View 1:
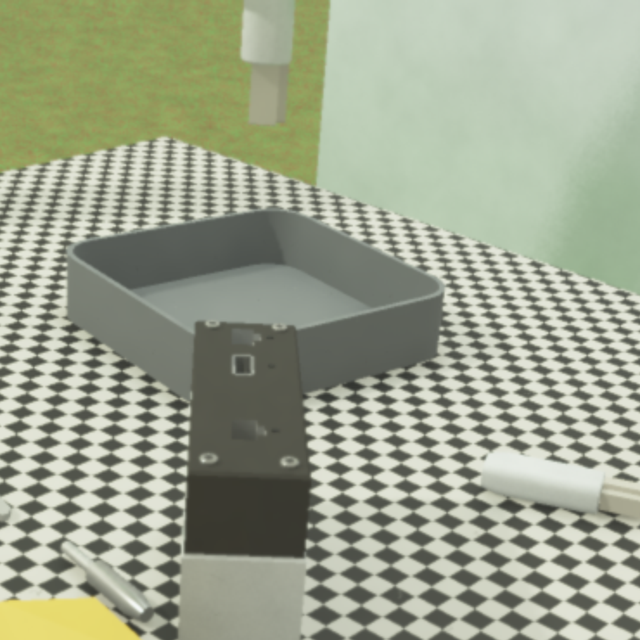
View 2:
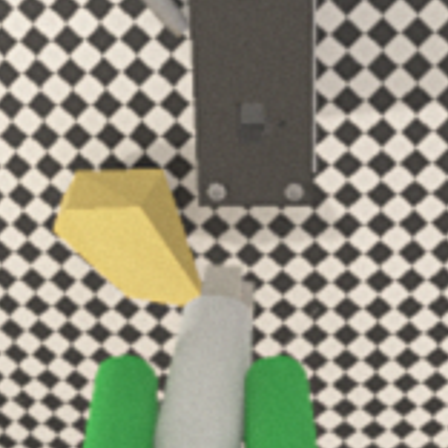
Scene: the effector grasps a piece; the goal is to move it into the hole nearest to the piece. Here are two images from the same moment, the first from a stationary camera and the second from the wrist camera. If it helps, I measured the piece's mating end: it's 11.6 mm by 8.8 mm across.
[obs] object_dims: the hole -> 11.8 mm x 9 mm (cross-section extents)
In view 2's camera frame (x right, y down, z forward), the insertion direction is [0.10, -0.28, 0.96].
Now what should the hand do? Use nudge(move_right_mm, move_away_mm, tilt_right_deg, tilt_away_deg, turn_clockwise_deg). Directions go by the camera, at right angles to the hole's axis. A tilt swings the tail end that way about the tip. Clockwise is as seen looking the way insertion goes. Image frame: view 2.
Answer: nudge(0.0, 0.0, 0, 0, -2)
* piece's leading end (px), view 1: (262, 119)
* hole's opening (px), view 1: (244, 429)
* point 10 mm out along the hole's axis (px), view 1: (246, 396)
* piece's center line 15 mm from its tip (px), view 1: (266, 57)
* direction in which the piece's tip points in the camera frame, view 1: [-0.06, 0.89, 0.44]
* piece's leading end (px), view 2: (224, 292)
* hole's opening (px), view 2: (250, 124)
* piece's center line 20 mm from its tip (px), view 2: (214, 353)
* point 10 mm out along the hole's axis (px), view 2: (248, 138)
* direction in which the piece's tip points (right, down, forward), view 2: [0.10, -0.28, 0.96]
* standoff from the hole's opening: 85 mm
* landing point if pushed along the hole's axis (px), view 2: (250, 124)
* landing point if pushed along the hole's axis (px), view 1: (244, 429)
